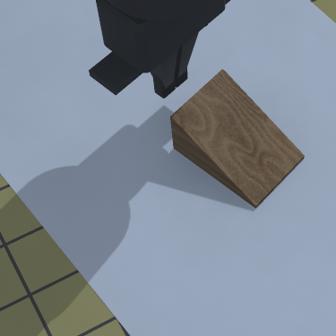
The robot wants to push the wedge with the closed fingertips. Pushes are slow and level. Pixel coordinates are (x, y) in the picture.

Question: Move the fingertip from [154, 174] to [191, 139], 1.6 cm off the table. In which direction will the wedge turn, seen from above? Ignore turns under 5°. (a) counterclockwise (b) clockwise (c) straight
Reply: b
